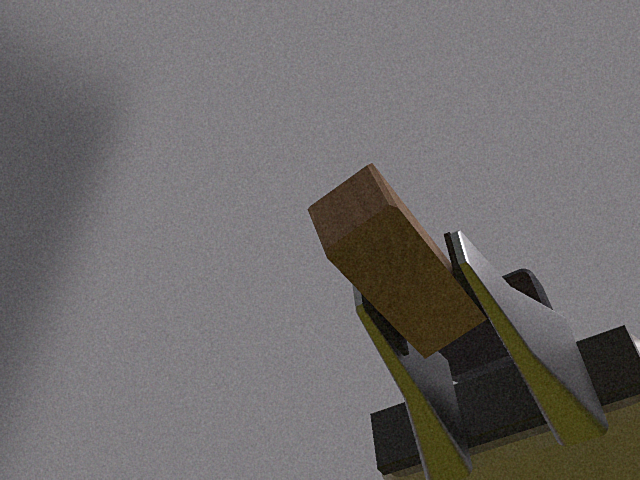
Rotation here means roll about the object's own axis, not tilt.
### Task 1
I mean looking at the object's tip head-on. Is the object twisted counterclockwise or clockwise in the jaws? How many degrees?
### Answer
counterclockwise, 12°
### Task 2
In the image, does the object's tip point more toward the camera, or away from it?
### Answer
toward
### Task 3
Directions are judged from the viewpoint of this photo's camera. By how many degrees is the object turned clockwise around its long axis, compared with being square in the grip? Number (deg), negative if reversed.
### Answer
-12
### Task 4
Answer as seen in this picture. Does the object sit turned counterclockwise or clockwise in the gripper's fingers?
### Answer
counterclockwise
